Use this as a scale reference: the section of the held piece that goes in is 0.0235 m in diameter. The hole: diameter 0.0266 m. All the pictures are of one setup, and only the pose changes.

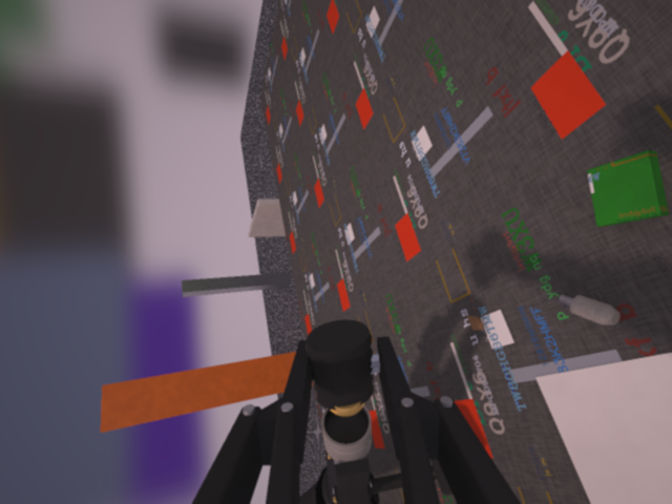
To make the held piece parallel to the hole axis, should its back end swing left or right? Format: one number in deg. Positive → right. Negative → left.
1
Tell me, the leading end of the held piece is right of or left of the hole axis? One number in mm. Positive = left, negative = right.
-0.9
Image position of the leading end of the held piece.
[345, 397]
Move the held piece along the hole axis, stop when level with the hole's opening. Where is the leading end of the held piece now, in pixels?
[347, 418]
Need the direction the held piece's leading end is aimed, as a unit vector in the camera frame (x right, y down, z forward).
[0.08, 0.79, 0.61]
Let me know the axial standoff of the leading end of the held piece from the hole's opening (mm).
22.4

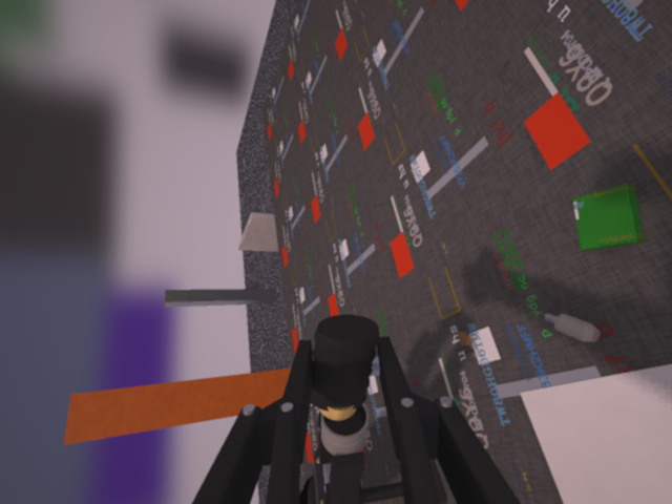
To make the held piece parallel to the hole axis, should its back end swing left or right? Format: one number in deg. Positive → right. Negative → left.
-5
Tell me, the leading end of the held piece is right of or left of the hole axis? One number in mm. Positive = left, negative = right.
5.3
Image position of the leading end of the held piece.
[336, 402]
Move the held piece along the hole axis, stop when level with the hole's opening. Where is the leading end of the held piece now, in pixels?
[336, 432]
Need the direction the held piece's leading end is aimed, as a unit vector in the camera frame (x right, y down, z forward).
[-0.10, 0.87, 0.49]
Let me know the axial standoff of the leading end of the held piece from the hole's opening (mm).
29.2

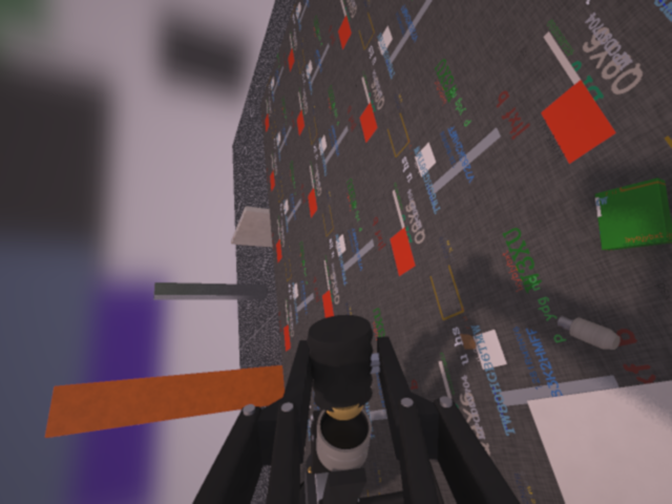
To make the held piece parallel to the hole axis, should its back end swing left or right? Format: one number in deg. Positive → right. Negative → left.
5
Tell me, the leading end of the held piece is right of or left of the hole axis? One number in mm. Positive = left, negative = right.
1.8
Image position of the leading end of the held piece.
[343, 402]
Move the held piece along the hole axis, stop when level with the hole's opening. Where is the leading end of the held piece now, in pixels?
[342, 412]
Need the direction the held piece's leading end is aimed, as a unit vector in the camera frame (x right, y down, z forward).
[0.05, 0.86, 0.51]
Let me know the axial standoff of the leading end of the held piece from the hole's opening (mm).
9.8

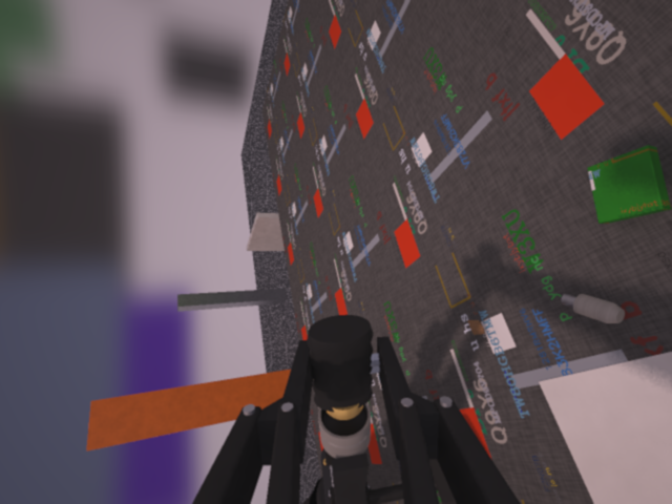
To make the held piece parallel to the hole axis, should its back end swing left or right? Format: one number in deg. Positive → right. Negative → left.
0
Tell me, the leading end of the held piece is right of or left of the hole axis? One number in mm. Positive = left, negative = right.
0.0
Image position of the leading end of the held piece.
[343, 402]
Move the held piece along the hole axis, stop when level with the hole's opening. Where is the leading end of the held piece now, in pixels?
[344, 413]
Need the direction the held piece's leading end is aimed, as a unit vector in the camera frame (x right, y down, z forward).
[0.05, 0.86, 0.51]
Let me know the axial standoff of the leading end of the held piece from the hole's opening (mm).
10.2

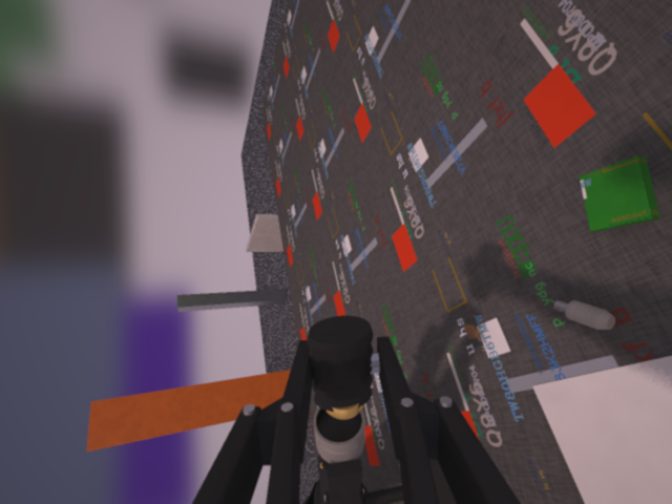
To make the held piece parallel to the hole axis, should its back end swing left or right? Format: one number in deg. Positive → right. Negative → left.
0
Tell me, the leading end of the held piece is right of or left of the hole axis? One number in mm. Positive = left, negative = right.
-3.5
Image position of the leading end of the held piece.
[343, 401]
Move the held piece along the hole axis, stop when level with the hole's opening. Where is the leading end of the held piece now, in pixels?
[344, 420]
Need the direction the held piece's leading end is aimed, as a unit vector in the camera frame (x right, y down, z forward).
[0.04, 0.85, 0.53]
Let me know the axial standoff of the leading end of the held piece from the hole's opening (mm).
17.7

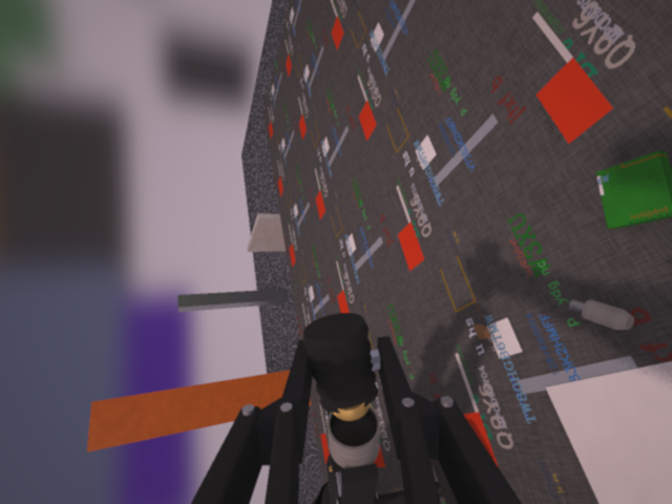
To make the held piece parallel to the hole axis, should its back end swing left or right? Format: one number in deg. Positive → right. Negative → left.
7
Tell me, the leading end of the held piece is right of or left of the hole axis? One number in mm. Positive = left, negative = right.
1.3
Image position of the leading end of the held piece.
[350, 403]
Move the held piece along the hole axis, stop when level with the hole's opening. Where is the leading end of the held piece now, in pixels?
[351, 418]
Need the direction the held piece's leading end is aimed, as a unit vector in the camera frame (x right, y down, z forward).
[0.16, 0.87, 0.46]
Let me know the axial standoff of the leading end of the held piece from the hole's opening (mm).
13.9

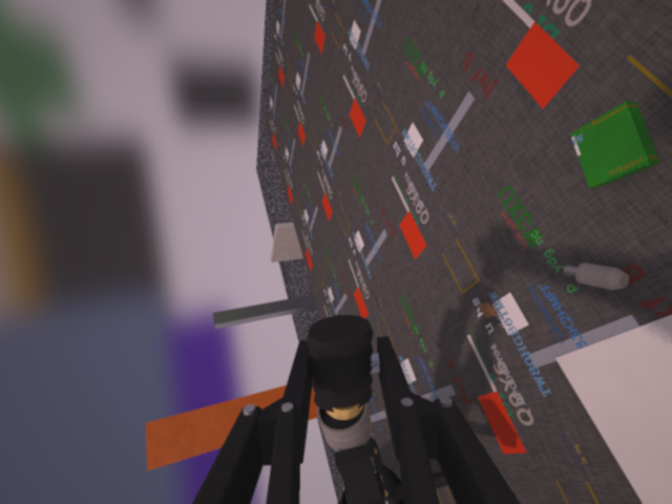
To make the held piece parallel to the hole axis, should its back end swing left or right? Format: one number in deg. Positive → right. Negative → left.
-8
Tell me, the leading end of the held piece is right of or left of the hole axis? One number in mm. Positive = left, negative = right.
-2.0
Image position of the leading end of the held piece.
[343, 402]
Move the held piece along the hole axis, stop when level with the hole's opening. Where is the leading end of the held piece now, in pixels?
[347, 415]
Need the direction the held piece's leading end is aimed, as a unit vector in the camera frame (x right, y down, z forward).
[0.05, 0.86, 0.51]
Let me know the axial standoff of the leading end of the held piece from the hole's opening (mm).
12.8

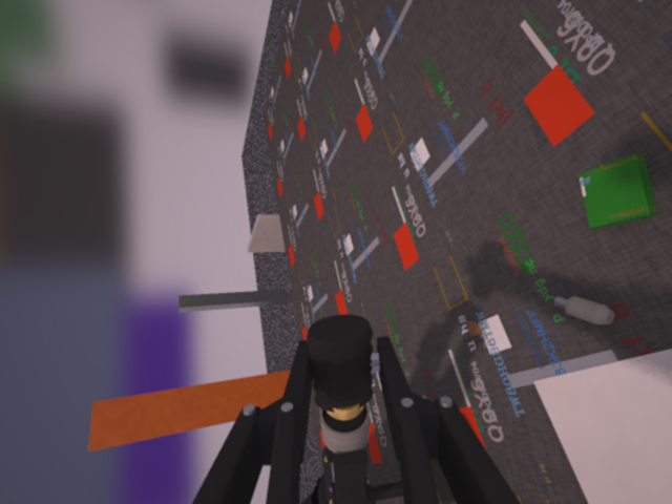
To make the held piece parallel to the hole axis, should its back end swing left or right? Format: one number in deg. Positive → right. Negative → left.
0
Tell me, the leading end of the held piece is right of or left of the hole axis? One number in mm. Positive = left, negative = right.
-0.1
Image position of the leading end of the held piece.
[344, 402]
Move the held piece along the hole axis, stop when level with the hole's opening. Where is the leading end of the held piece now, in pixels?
[345, 422]
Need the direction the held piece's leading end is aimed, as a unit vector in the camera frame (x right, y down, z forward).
[0.06, 0.86, 0.50]
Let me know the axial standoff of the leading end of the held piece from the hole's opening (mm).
18.7
